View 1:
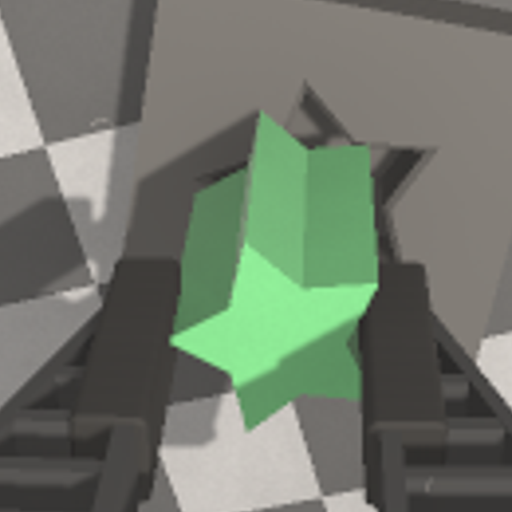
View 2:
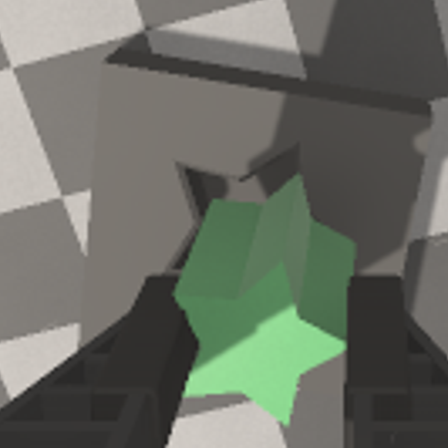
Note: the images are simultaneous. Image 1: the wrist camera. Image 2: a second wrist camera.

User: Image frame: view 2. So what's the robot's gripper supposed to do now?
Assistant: Twist the held star-shaped peg 10° clockwise, as seen from its tail end. Move the held star-shaped peg 4.5 mm left. Then guide it straight in.
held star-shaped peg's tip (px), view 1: (290, 194)
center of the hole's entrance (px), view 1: (321, 199)
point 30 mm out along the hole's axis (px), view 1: (322, 305)
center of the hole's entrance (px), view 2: (252, 232)
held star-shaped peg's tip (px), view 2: (277, 242)
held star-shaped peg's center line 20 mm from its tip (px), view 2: (267, 289)
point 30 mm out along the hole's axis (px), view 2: (231, 305)
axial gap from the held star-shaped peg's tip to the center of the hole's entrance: 1.2 mm
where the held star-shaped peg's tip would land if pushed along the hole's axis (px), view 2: (277, 239)
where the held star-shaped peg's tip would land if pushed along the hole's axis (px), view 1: (290, 191)
